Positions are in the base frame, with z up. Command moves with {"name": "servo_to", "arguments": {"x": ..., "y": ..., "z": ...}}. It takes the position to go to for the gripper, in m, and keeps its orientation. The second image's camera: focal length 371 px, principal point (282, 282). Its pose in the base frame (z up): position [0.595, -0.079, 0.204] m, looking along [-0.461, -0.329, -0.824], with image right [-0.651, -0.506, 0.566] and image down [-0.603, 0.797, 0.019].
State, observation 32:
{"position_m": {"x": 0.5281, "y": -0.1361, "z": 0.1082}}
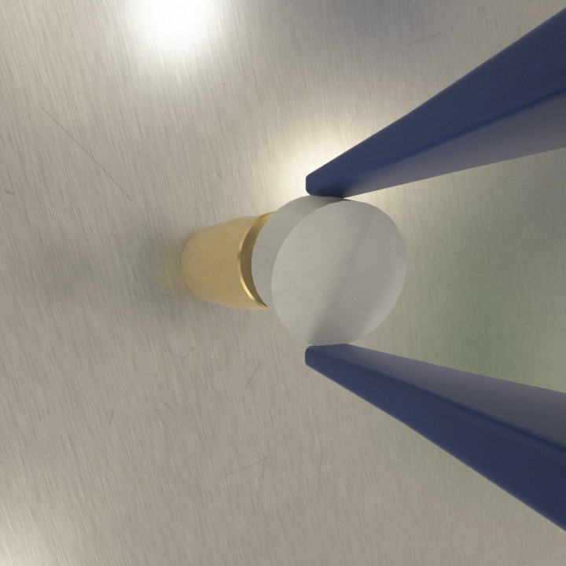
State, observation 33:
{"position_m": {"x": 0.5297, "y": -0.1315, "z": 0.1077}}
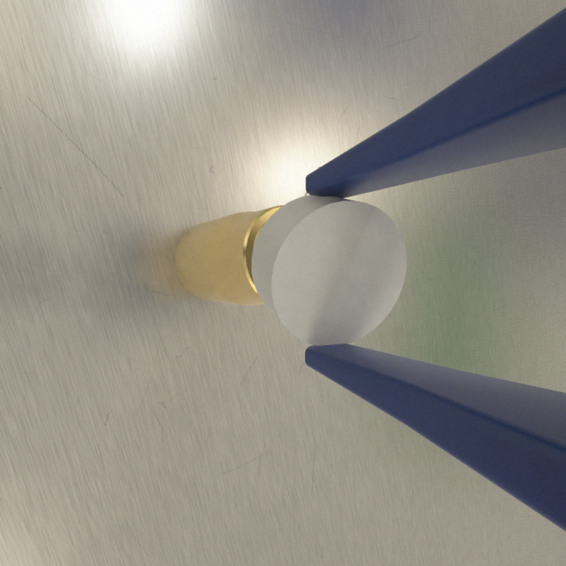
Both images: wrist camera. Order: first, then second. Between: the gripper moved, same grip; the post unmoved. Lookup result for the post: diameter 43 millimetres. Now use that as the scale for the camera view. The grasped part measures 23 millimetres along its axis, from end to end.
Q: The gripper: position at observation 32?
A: {"x": 0.5281, "y": -0.1361, "z": 0.1082}
